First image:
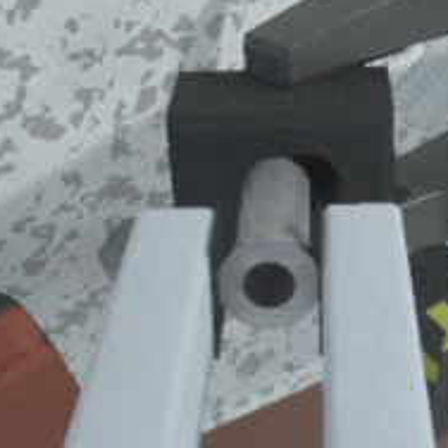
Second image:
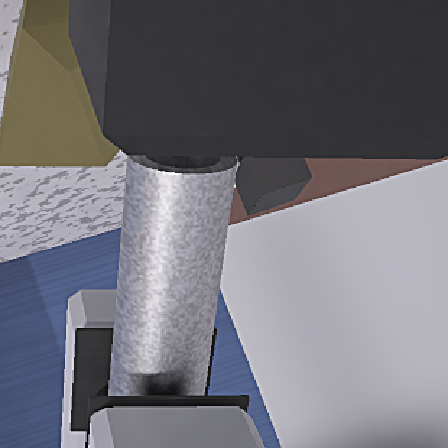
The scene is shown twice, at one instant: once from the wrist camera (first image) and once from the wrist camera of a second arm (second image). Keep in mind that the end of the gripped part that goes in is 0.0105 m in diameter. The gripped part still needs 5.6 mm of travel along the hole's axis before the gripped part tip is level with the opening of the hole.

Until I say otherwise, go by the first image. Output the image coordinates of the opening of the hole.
(306,185)
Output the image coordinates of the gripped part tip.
(276,187)
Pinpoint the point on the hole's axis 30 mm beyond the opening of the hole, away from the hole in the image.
(305,274)
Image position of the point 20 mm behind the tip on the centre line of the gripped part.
(272,245)
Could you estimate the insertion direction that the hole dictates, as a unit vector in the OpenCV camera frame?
[-0.08, -0.37, 0.92]
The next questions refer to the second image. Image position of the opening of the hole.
(226,111)
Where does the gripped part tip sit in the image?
(182,155)
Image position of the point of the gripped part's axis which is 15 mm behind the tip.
(166,295)
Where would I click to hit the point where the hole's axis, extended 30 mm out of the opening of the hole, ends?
(188,395)
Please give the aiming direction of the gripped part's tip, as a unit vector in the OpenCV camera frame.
[0.02, -0.87, -0.48]
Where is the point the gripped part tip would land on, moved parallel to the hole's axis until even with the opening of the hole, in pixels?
(188,97)
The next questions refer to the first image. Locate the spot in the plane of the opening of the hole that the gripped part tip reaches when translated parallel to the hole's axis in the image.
(277,173)
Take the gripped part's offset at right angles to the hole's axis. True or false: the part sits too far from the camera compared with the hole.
False
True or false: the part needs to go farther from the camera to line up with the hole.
True
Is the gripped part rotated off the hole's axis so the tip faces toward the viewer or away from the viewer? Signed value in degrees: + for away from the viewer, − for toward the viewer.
0
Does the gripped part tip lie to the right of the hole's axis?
no
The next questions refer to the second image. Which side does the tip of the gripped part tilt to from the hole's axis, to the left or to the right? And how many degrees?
0 degrees
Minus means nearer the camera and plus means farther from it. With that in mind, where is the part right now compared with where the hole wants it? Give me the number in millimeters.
+4 mm
